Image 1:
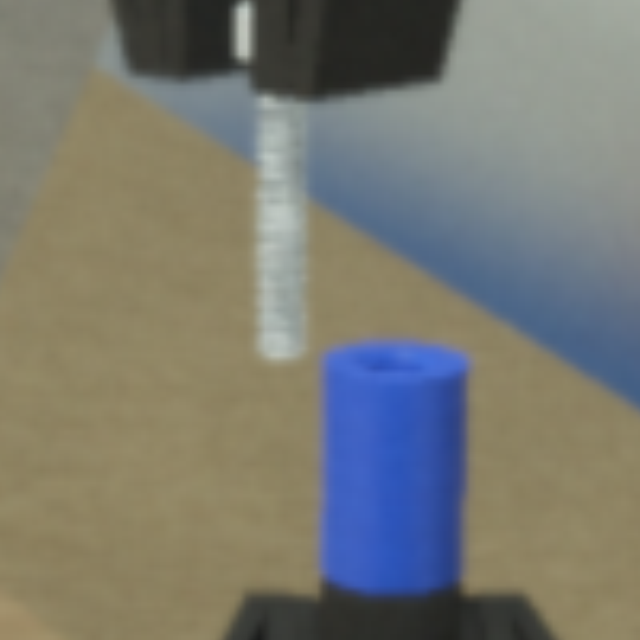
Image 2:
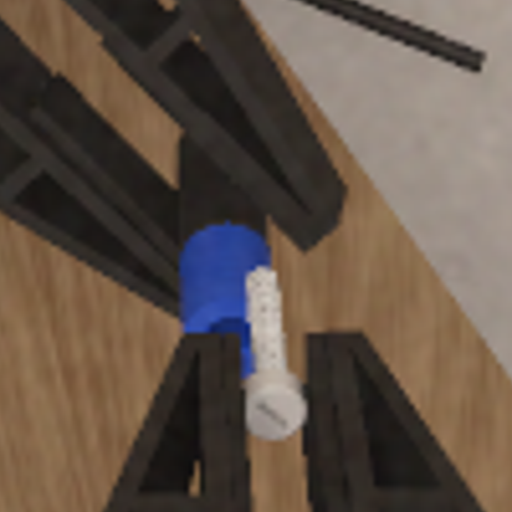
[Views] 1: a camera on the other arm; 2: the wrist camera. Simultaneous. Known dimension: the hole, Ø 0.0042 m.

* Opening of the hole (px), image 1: [396, 360]
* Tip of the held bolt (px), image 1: [281, 351]
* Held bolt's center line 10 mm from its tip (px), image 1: [282, 195]
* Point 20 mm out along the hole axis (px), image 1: [400, 51]
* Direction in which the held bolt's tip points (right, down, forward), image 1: [0.00, 0.94, 0.34]
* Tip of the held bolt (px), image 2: [261, 280]
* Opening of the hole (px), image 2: [230, 339]
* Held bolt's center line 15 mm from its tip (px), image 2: [270, 370]
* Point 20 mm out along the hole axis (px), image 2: [239, 464]
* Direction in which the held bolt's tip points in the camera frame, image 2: [-0.04, -0.53, 0.85]
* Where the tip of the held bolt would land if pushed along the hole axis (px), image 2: [261, 272]
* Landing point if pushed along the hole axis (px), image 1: [281, 374]
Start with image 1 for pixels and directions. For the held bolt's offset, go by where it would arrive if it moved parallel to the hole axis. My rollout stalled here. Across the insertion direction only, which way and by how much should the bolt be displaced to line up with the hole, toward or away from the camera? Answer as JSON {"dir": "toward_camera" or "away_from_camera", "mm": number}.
{"dir": "away_from_camera", "mm": 3.7}
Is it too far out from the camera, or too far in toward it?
Too far in toward the camera, 3.7 mm.
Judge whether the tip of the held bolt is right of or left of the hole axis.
Left
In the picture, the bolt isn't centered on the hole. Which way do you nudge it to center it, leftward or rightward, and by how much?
Rightward, 7.3 mm
